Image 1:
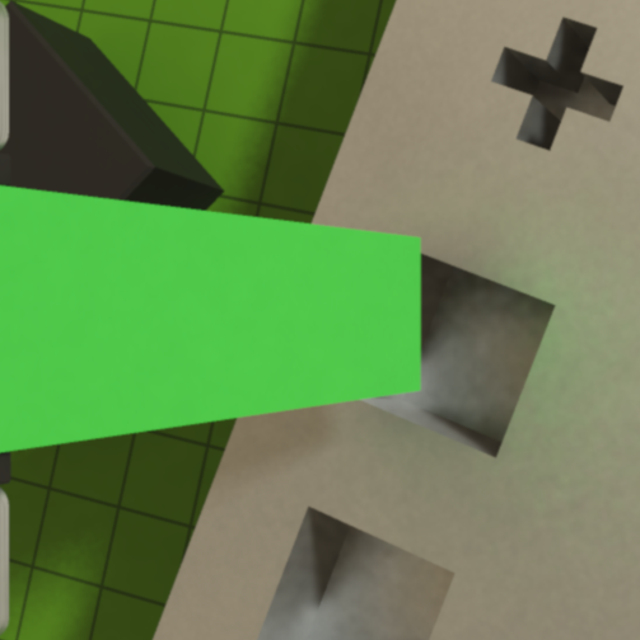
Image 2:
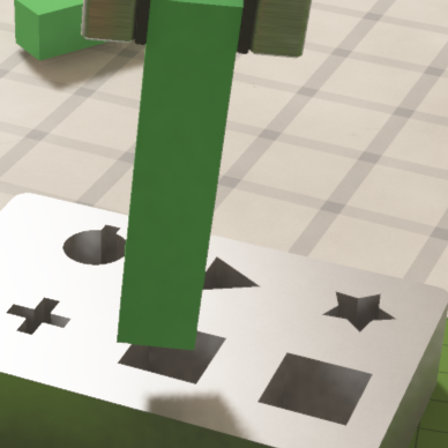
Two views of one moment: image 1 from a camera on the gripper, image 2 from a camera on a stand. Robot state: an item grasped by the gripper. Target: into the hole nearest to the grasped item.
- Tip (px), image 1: x=350, y=313
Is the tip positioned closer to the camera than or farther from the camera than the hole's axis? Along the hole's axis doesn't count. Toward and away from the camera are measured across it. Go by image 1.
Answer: Farther
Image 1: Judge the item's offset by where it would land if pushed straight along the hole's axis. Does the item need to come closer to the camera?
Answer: Yes.
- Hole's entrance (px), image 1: x=452, y=352
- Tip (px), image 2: x=156, y=322
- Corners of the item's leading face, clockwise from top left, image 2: x=120, y=295, x=195, y=302, x=194, y=350, x=116, y=342
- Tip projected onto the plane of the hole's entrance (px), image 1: x=389, y=322
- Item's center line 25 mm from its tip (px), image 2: x=167, y=231
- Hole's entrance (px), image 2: x=172, y=350
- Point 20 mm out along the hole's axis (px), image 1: x=400, y=343
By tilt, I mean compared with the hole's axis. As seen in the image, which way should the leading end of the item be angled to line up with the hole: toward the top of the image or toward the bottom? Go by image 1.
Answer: bottom
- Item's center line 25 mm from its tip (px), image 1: x=249, y=314
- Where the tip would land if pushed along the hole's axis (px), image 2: x=155, y=371
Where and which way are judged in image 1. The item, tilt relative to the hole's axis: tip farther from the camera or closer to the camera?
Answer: Closer
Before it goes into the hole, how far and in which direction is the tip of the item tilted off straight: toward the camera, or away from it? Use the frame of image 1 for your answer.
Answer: 2° toward the camera
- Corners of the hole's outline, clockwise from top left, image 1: x=410, y=249, x=555, y=305, x=496, y=458, x=353, y=397
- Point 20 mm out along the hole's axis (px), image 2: x=174, y=279
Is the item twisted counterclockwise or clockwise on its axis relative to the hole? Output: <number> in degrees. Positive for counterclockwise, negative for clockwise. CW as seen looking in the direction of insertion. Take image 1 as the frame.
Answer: +21
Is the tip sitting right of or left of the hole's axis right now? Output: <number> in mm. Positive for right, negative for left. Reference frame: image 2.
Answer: -4
